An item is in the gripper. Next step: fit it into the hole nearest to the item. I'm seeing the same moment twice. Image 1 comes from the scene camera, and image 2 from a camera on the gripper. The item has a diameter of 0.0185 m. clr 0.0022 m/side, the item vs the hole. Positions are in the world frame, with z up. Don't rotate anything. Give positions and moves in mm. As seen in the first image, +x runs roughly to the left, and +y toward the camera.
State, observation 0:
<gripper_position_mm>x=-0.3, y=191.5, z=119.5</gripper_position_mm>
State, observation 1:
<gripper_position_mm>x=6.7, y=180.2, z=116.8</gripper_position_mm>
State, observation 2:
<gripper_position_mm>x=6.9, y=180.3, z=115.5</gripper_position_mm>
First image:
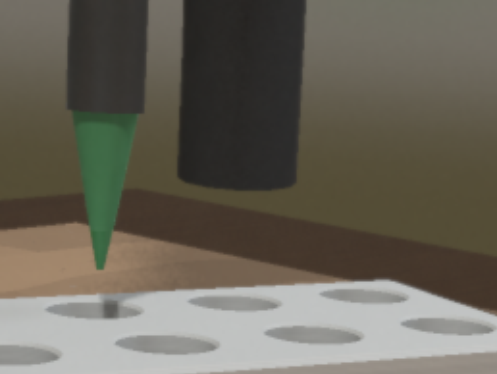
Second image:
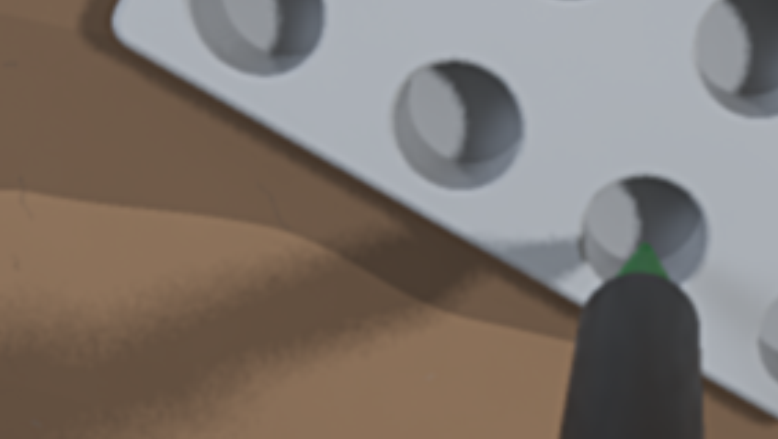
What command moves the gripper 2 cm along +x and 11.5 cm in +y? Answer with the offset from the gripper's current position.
x=20.0, y=115.0, z=0.0
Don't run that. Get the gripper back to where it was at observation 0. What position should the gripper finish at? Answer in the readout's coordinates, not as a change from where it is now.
x=-0.3, y=191.5, z=119.5
